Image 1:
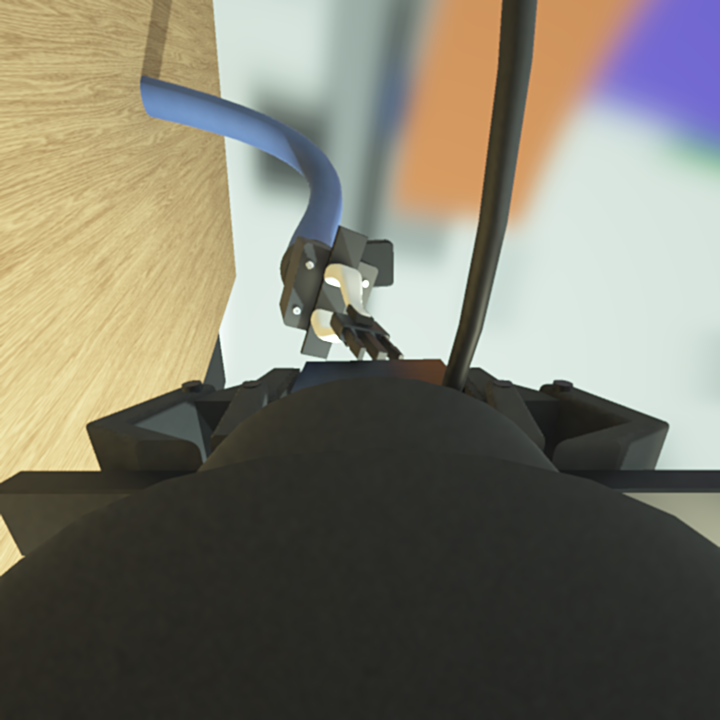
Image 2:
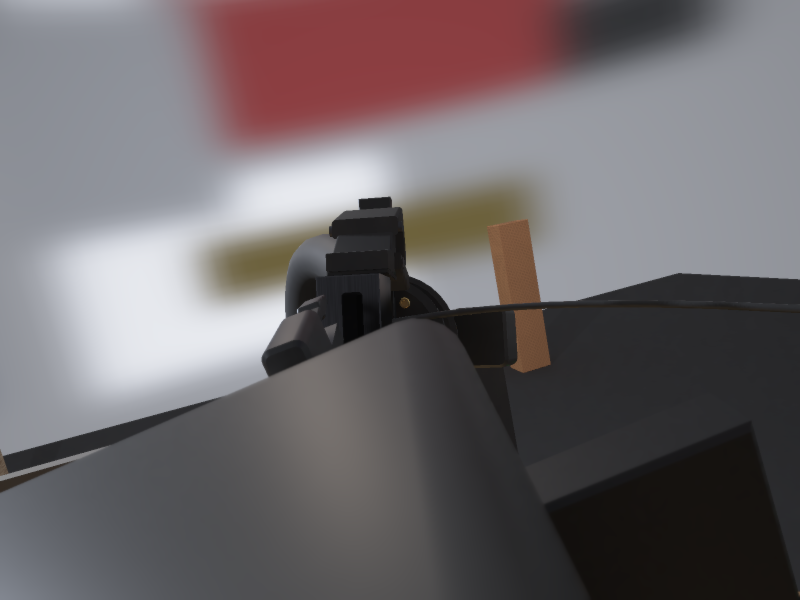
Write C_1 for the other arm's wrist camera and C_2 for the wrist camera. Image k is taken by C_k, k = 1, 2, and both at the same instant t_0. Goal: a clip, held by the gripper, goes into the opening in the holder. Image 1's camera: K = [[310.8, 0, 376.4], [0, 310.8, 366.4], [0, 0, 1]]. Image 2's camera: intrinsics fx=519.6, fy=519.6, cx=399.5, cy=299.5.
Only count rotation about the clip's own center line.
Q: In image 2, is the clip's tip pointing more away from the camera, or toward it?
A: away
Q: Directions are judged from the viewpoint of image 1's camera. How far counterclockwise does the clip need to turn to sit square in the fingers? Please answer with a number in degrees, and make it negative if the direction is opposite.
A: -3
